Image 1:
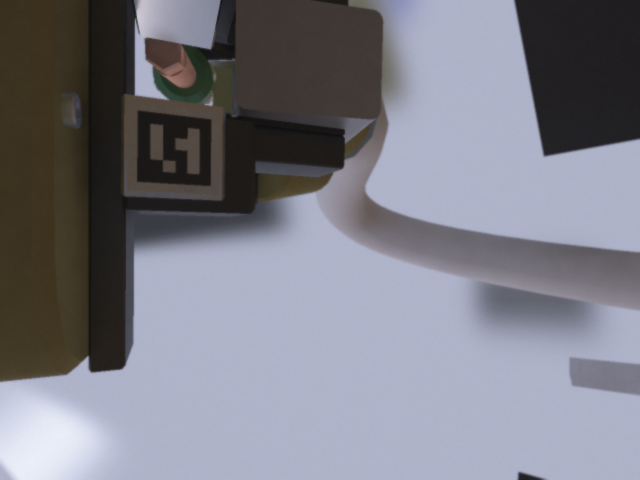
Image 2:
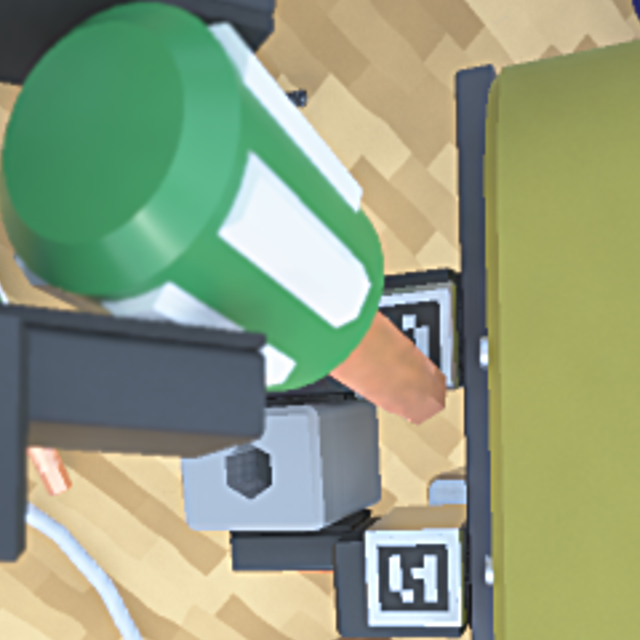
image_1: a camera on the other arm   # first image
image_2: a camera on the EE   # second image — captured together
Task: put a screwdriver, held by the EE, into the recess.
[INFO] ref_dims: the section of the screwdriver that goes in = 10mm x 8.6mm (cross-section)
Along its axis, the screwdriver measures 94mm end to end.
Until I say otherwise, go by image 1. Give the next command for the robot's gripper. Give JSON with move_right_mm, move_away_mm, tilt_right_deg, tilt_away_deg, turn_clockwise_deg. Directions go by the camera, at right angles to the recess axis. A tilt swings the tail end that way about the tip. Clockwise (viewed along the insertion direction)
{"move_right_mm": 31.1, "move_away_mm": -15.0, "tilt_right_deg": 2, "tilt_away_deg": -16, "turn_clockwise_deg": 0}
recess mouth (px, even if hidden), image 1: [289, 104]
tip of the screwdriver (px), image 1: [162, 51]
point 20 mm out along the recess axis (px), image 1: [281, 124]
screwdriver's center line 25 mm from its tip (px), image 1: [174, 64]
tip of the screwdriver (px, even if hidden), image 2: [419, 395]
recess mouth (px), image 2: [248, 470]
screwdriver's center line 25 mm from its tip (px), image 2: [371, 356]
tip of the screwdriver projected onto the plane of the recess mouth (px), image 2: [422, 394]
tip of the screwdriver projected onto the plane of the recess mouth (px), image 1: [161, 48]
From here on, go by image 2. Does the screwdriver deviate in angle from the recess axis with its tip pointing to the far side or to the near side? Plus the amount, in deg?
6 degrees to the far side
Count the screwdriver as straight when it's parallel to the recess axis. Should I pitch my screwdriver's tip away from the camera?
No.
